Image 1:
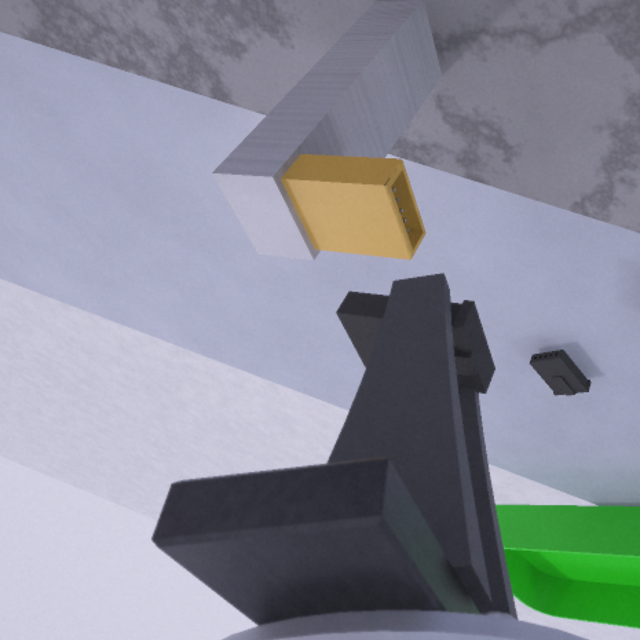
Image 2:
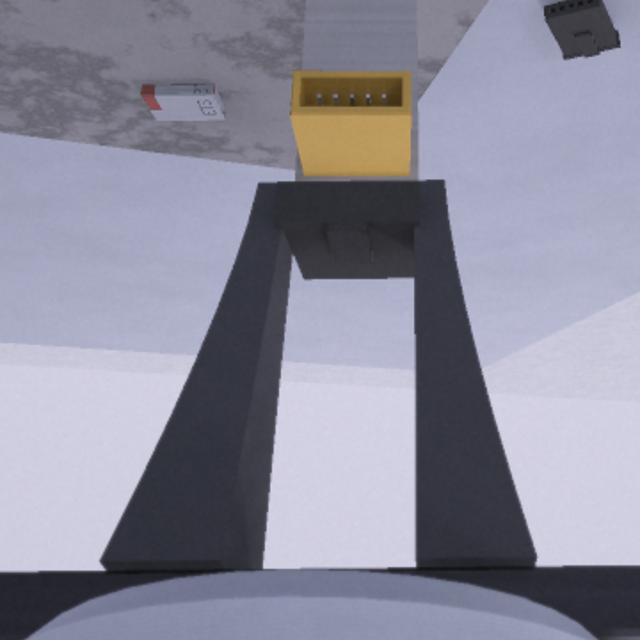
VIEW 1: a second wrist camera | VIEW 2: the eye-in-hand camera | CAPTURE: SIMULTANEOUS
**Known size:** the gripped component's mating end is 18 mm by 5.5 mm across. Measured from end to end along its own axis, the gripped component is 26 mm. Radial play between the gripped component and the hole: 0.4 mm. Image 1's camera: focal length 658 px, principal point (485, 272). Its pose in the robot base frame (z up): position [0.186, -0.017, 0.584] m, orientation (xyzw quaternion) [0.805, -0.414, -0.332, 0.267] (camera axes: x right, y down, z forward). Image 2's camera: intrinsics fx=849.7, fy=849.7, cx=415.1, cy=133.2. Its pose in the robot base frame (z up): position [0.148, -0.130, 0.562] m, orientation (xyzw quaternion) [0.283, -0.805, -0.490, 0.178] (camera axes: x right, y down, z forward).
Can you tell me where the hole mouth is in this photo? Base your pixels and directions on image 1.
(407, 211)
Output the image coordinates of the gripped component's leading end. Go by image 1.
(357, 332)
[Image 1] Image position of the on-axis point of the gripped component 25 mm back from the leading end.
(475, 348)
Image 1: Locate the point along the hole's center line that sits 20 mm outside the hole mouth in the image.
(490, 217)
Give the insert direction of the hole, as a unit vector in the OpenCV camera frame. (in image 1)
[-0.93, -0.10, 0.34]
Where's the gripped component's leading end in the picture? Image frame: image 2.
(360, 263)
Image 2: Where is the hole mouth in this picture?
(351, 91)
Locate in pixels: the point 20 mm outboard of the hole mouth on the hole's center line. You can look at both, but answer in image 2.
(345, 30)
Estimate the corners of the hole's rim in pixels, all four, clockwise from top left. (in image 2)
(301, 77), (402, 77), (402, 106), (299, 106)
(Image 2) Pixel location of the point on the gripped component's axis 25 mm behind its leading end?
(347, 204)
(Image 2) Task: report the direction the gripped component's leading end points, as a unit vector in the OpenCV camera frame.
[0.01, 0.46, 0.89]
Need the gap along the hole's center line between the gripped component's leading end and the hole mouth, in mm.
3 mm
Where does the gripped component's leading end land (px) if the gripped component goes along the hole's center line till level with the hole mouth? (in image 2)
(360, 268)
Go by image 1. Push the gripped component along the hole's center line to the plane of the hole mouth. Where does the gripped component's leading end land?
(344, 330)
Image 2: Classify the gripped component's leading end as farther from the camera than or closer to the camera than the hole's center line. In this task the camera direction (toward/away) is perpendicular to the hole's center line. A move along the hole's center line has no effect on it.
closer
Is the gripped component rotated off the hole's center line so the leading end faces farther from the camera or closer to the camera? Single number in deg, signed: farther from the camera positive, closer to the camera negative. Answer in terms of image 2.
0
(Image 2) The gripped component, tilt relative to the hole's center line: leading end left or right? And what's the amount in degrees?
right, 2°
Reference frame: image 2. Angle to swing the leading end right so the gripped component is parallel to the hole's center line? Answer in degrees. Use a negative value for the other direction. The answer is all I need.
-2
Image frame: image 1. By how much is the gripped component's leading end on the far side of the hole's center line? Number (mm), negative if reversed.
-21
